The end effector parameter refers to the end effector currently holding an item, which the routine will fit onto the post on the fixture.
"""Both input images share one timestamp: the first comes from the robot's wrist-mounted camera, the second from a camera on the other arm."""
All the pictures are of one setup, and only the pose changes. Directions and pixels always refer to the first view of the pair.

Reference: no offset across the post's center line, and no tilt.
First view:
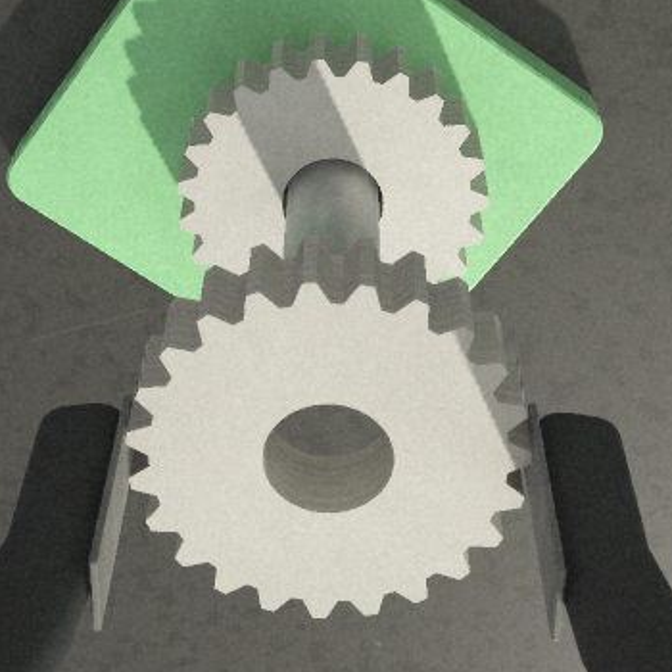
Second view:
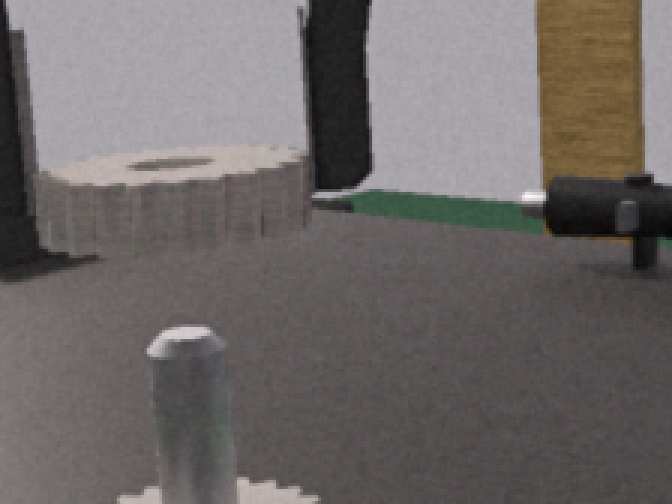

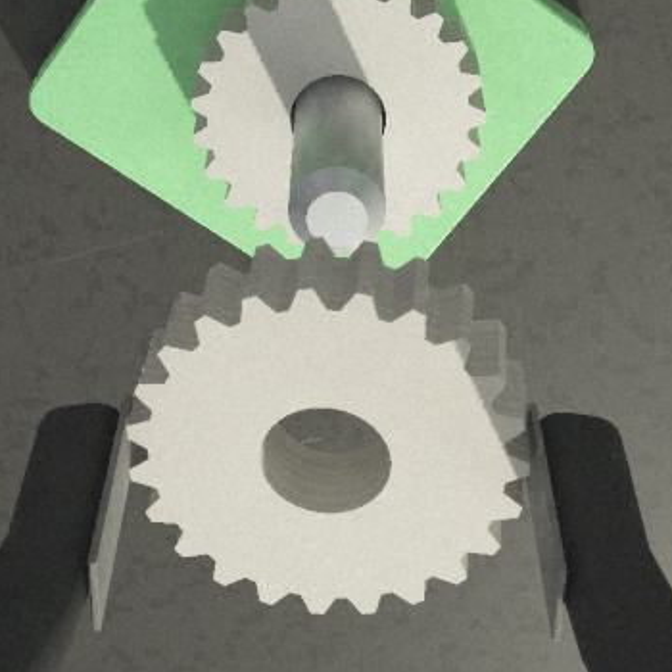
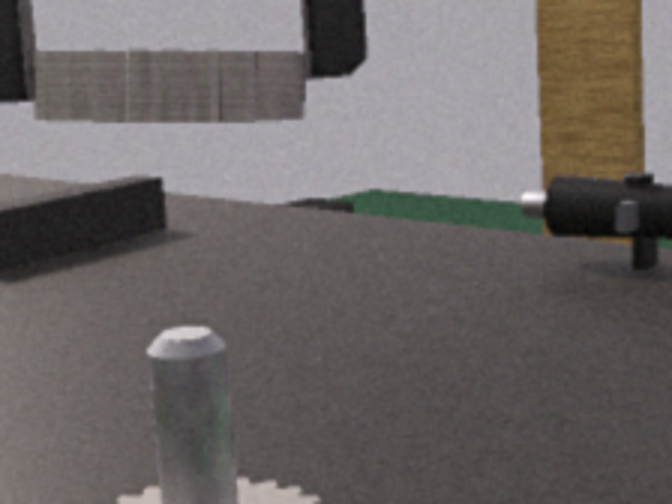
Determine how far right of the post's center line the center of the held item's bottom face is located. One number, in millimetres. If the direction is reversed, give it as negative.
-0.1
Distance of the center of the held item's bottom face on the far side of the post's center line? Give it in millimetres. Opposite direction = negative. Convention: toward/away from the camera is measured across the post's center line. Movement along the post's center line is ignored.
5.2
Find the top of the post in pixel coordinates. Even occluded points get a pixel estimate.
(336, 219)
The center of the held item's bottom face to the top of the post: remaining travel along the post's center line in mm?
28.1 mm
